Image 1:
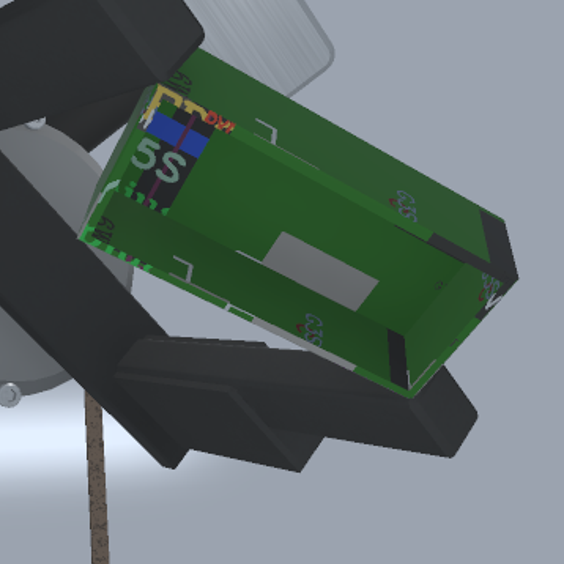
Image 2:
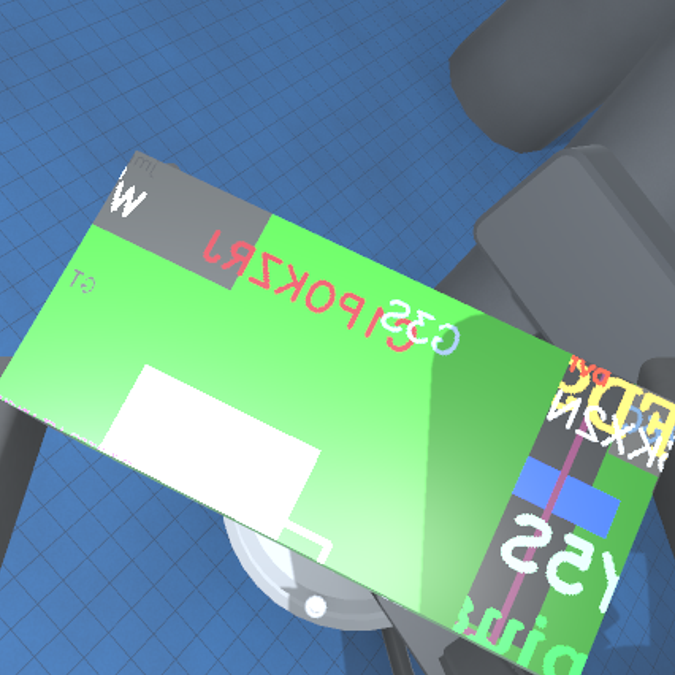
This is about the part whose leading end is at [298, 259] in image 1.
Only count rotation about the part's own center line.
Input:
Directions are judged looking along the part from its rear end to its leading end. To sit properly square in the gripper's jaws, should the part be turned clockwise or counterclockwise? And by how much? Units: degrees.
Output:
counterclockwise, 26 degrees

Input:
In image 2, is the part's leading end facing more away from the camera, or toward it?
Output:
away

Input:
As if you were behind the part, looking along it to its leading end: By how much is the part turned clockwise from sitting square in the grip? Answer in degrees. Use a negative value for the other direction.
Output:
26

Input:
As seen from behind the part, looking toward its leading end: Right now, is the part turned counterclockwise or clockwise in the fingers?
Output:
clockwise
